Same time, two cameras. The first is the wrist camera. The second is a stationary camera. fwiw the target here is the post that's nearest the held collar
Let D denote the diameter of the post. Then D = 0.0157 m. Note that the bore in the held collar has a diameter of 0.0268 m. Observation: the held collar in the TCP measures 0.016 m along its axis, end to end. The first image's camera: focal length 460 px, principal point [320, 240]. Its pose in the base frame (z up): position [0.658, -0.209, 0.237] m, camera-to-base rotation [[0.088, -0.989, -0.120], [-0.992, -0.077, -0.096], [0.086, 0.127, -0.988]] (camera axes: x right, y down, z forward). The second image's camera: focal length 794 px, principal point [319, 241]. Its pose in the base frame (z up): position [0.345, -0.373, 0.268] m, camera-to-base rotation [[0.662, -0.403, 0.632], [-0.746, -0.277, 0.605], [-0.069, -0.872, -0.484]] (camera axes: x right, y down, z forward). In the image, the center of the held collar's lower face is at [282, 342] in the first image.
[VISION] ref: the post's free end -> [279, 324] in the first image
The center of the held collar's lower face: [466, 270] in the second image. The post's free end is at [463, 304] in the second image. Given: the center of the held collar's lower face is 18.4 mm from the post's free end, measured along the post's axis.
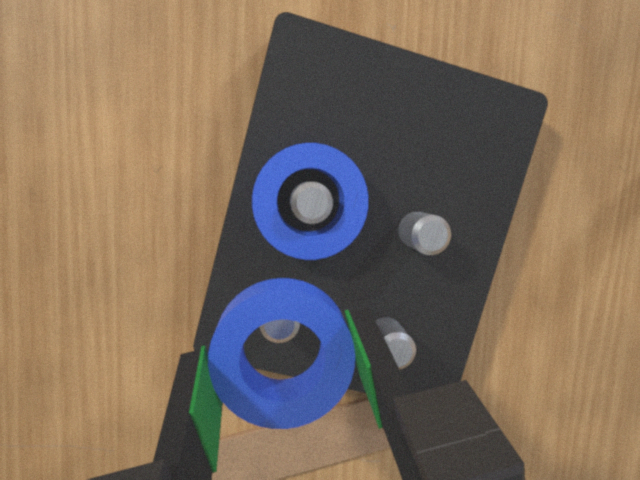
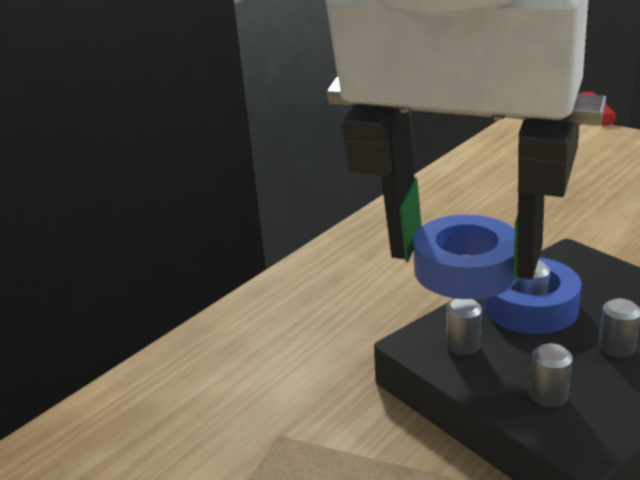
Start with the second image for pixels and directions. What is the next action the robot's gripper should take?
It's lined up and straight, so push it straight on.

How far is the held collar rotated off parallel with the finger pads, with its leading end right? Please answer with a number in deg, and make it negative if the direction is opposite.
0
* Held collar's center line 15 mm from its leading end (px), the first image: [282, 359]
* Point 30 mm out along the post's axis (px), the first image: [279, 353]
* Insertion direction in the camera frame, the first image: [-0.09, -0.13, 0.99]
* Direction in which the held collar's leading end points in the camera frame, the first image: [-0.09, -0.14, 0.99]
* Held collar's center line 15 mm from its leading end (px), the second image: [466, 241]
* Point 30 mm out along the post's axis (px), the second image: [465, 246]
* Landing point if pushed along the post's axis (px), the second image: [465, 305]
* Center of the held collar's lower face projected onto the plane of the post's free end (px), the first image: [282, 326]
